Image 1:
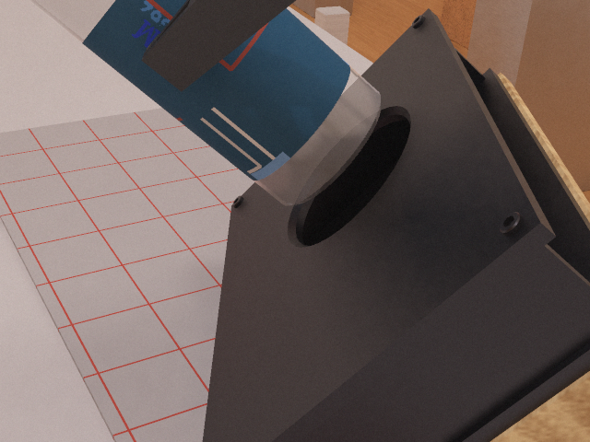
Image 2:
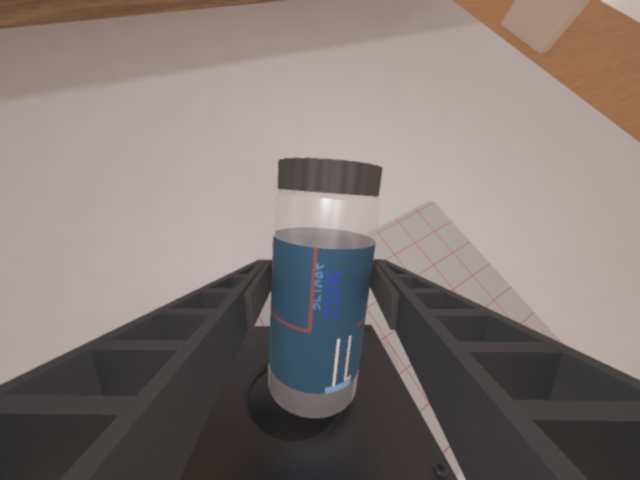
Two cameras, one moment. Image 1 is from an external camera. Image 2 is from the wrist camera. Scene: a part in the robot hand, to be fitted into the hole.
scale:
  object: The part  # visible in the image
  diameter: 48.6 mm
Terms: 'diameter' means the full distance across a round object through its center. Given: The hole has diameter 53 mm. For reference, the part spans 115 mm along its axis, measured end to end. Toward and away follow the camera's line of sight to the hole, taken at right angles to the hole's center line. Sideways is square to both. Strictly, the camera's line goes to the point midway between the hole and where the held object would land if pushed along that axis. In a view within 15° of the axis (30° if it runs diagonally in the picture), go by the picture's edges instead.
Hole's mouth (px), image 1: [346, 175]
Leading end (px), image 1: [333, 150]
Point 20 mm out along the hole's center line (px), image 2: [296, 358]
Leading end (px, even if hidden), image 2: [312, 380]
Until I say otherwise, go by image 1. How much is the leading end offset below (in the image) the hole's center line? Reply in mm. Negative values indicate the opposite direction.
-3.3
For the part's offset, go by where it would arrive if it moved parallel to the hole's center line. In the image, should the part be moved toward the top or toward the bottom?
Bottom
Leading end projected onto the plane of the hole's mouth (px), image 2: [311, 389]
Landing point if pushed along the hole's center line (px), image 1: [345, 161]
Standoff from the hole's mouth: 5.9 mm
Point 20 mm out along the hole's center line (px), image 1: [300, 137]
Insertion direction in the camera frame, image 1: [0.74, 0.58, 0.34]
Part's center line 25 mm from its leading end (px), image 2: [315, 341]
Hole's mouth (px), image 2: [295, 389]
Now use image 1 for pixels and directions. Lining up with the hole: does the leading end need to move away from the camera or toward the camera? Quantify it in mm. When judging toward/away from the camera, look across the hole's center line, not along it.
8.5 mm toward
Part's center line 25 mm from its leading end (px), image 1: [276, 102]
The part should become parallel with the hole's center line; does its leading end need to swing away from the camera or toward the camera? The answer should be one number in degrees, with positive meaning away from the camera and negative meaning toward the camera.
2
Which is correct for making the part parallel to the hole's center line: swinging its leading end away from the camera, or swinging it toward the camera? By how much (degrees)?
2° away
